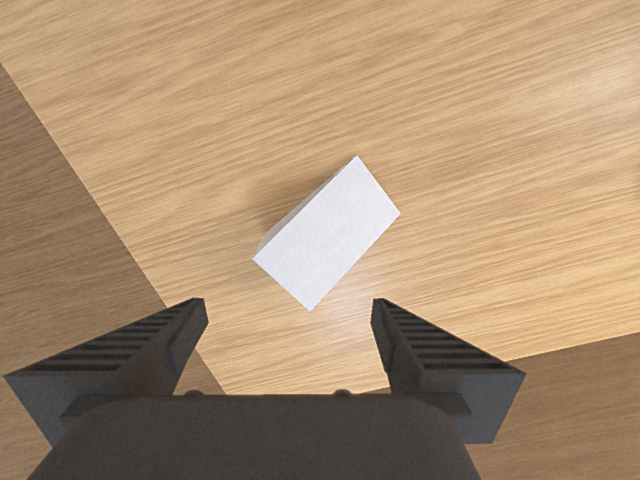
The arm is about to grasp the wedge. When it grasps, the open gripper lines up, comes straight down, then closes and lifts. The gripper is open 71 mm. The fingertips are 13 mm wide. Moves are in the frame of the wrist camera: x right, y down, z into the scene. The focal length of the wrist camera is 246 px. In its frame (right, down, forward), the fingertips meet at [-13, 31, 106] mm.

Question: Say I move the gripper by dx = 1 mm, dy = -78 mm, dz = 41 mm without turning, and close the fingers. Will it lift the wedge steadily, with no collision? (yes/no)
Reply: no

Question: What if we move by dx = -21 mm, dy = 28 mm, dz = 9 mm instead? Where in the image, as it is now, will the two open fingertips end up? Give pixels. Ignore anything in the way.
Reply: [171, 365] and [323, 364]

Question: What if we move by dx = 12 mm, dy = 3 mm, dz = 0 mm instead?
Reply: [233, 316] and [397, 316]

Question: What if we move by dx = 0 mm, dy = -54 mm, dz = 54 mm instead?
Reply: [245, 203] and [354, 205]

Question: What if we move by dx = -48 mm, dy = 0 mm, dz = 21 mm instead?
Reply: [132, 298] and [270, 298]

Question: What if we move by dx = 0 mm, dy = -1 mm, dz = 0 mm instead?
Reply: [206, 308] and [371, 308]

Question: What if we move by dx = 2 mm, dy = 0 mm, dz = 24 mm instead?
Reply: [231, 297] and [365, 297]

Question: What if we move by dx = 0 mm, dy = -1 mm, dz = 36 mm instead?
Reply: [235, 290] and [358, 290]
